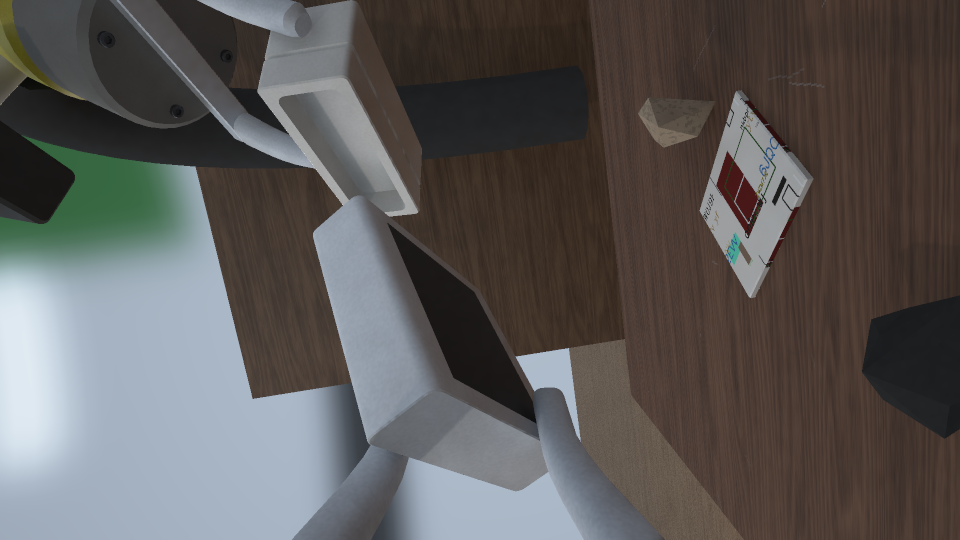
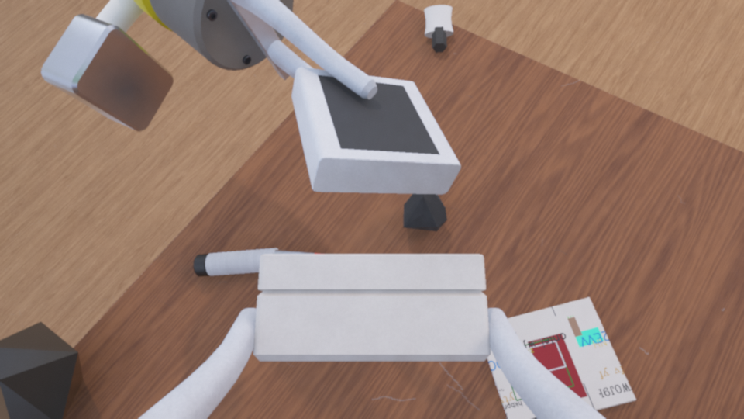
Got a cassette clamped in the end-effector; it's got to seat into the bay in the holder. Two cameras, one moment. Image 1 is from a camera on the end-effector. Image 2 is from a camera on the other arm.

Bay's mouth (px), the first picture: (351, 162)
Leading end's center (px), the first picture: (406, 267)
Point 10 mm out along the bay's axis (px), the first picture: (347, 190)
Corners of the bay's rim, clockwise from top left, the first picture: (274, 97), (339, 88), (407, 209), (359, 215)
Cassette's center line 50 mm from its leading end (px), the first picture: (472, 421)
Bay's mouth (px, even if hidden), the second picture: (371, 260)
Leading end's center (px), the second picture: (389, 178)
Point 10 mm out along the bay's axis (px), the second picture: (371, 228)
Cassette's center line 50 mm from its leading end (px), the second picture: (358, 99)
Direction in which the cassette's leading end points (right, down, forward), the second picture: [0.25, 0.74, -0.63]
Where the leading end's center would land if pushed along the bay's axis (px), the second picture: (390, 267)
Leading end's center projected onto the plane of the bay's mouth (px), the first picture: (411, 168)
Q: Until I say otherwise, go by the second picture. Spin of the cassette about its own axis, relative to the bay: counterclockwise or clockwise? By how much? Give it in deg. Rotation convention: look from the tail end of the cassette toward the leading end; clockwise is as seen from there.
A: Counterclockwise, 20 degrees
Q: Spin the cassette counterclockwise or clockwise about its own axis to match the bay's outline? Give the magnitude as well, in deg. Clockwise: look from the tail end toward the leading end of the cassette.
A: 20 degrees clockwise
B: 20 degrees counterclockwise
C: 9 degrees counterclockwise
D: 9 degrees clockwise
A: A
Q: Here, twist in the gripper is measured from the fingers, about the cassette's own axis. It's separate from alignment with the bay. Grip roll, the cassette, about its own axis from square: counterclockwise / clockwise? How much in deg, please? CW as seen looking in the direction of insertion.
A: Counterclockwise, 34 degrees
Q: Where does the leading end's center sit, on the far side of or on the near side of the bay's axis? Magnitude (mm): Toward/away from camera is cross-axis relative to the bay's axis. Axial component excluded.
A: Far side, 16.5 mm
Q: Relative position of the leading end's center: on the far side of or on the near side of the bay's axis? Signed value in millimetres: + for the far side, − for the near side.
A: 16.5
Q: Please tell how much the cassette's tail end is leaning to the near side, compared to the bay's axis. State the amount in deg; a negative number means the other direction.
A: -25
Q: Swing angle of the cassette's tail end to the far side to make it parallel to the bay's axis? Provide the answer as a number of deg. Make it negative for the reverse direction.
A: -25
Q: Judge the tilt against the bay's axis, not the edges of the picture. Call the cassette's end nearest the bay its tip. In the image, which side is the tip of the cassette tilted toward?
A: Right
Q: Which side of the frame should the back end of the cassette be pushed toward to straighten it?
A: Right
